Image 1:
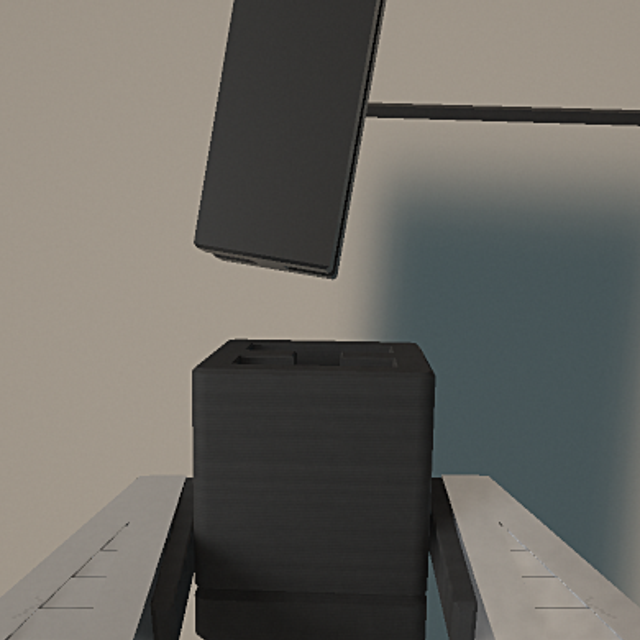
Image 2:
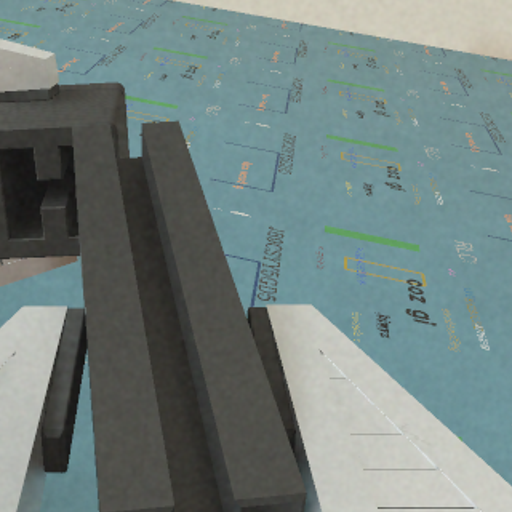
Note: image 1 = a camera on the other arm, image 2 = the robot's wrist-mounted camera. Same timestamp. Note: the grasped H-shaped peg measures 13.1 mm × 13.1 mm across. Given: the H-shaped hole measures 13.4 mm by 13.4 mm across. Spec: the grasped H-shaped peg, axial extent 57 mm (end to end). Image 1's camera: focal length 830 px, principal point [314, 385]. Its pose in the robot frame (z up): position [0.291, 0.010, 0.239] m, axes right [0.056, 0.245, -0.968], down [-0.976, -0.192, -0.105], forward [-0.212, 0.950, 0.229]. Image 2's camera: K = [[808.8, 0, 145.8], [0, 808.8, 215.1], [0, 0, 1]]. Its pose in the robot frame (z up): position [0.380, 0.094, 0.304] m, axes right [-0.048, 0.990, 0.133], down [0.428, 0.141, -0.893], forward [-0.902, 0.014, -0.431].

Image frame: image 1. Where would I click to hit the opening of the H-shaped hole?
[317, 353]
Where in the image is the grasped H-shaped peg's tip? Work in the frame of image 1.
[269, 264]
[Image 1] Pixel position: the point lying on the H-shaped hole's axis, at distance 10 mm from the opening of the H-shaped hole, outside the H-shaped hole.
[319, 241]
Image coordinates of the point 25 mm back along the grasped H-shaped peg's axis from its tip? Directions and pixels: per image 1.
[312, 17]
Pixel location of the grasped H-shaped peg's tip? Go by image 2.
[126, 170]
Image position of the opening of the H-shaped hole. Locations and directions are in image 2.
[51, 193]
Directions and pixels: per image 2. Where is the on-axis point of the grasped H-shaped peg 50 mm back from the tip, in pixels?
[186, 484]
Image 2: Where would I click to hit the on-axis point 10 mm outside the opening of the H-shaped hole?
[41, 222]
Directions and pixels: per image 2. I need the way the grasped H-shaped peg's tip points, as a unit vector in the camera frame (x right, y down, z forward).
[-0.11, -0.52, 0.85]
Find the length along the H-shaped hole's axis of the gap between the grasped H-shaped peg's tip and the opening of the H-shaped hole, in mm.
7 mm
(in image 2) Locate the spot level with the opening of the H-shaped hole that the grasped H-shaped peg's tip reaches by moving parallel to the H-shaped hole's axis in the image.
[128, 151]
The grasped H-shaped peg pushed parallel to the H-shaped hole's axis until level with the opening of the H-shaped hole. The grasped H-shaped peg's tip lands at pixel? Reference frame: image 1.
[269, 337]
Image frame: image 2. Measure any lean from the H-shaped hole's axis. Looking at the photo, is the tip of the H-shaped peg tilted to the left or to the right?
To the left.
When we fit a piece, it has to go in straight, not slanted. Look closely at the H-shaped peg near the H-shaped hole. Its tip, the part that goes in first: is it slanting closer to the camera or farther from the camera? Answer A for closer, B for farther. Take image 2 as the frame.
A
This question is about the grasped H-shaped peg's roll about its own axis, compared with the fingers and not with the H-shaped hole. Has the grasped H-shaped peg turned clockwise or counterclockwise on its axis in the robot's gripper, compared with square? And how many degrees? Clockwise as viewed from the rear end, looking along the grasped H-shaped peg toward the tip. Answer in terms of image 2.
Clockwise, 1 degree
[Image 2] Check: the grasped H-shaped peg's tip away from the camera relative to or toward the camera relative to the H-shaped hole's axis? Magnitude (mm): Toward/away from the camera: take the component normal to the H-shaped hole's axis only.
Toward, 9 mm
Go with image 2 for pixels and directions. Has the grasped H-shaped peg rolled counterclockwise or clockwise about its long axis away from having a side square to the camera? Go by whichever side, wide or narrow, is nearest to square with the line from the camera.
Clockwise
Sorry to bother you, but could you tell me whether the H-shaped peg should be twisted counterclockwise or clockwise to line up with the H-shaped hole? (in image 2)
Counterclockwise
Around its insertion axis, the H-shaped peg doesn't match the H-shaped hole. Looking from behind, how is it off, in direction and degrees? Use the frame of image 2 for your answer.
Clockwise by 2°
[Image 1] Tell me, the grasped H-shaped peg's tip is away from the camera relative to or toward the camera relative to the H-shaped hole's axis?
Away
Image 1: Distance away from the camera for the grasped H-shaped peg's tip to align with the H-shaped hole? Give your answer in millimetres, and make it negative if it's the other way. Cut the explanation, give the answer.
-12
